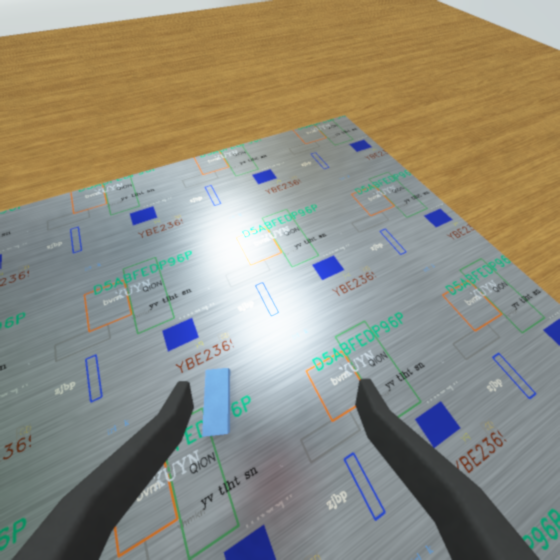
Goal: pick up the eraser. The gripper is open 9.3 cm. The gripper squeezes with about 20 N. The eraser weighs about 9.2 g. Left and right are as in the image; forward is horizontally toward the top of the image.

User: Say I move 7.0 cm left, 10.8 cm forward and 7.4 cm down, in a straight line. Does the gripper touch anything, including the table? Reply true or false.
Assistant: false

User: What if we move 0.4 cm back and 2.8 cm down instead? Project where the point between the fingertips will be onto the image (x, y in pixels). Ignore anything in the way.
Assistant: (275, 402)

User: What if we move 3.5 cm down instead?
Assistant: (275, 395)

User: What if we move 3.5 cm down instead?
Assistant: (275, 395)

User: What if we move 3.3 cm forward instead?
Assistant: (275, 335)

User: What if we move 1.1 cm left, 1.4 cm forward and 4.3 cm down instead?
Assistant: (260, 376)

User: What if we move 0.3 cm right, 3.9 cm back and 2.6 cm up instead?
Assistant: (281, 504)

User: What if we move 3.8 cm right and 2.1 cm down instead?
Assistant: (334, 395)
